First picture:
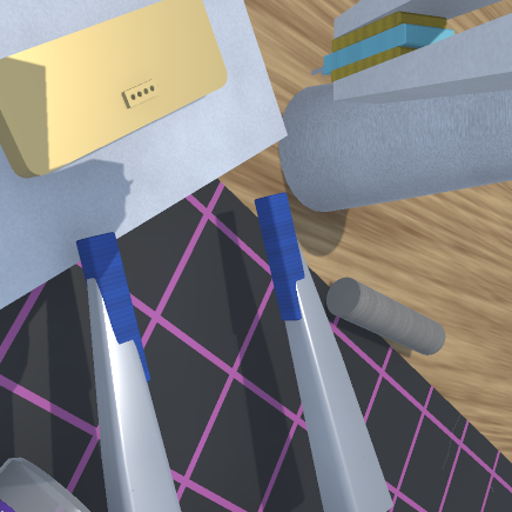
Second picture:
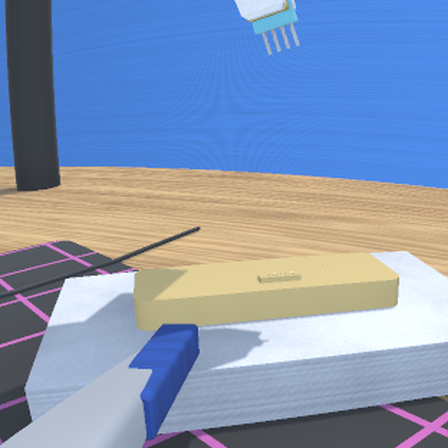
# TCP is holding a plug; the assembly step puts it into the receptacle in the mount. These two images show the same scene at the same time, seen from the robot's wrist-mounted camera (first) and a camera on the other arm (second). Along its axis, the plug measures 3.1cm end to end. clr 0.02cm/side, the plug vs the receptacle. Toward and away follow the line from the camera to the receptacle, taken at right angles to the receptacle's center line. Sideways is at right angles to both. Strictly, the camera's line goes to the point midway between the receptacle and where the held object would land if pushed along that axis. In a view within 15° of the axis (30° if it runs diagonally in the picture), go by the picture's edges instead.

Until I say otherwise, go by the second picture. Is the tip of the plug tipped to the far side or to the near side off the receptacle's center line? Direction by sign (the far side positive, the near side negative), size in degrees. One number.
-2
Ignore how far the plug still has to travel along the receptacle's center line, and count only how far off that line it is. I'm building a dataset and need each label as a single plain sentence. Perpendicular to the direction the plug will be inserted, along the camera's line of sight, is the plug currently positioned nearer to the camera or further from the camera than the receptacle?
It is positioned nearer to the camera.
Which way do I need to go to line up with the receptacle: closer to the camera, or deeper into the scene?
Deeper into the scene.
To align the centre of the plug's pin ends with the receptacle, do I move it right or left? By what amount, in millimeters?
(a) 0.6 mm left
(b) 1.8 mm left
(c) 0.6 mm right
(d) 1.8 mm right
b
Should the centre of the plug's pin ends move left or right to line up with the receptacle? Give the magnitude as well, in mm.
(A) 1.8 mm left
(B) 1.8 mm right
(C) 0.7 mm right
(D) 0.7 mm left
A
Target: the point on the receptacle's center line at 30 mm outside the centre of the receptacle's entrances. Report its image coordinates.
(278, 173)
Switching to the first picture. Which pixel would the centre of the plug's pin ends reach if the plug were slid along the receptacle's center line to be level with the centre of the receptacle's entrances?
(153, 120)
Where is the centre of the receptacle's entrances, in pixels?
(142, 92)
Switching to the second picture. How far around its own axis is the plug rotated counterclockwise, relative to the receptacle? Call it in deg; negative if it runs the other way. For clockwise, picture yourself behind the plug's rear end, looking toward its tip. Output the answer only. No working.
-26
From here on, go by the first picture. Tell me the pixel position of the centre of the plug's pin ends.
(327, 74)
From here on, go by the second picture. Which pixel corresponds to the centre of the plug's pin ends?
(284, 50)
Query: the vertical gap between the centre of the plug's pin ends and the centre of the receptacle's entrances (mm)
64.4 mm
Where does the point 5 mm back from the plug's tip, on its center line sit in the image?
(278, 32)
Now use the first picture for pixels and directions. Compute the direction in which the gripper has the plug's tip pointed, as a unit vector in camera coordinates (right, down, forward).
[-0.37, -0.07, 0.93]
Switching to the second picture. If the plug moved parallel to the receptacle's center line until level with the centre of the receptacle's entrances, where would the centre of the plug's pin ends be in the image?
(285, 283)
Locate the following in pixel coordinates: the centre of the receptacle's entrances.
(279, 273)
